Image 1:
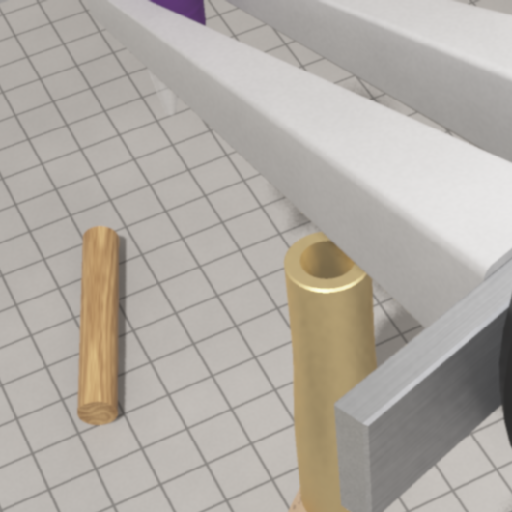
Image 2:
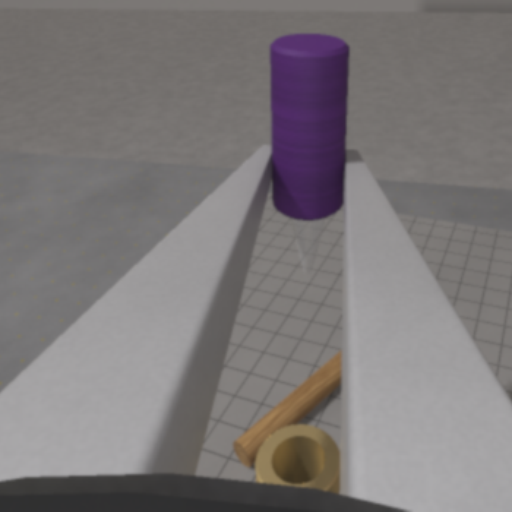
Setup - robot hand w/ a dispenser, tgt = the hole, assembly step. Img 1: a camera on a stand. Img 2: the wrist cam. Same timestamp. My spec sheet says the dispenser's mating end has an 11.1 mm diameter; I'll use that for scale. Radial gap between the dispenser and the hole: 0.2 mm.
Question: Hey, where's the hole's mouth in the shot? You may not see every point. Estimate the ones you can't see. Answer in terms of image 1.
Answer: (327, 259)
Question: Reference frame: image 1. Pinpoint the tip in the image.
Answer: (170, 112)
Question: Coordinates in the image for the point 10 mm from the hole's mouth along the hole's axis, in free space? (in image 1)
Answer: (325, 223)
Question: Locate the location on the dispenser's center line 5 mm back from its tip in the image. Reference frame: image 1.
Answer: (168, 93)
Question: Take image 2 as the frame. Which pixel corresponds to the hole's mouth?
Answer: (298, 459)
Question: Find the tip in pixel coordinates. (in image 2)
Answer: (307, 271)
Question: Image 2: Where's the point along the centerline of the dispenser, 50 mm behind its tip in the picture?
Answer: (309, 101)
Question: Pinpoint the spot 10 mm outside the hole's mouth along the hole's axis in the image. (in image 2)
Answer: (298, 423)
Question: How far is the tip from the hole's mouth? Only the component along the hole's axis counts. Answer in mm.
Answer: 16.8 mm
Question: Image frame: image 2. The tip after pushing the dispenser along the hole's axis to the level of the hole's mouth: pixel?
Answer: (306, 320)
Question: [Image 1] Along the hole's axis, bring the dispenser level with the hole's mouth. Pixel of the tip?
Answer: (180, 172)
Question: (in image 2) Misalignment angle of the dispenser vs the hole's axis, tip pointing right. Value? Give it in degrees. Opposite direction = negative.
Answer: 0.0
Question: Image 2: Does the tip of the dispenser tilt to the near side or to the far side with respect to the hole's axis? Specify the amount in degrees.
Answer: far side, 2.1 degrees
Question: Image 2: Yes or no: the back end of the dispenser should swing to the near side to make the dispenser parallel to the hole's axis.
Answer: no
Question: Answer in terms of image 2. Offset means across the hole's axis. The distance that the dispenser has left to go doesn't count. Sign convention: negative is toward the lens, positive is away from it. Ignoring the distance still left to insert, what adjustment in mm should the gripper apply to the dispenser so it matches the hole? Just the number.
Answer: -43.6
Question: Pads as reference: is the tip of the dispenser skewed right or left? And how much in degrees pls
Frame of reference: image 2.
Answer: right, 1.1 degrees
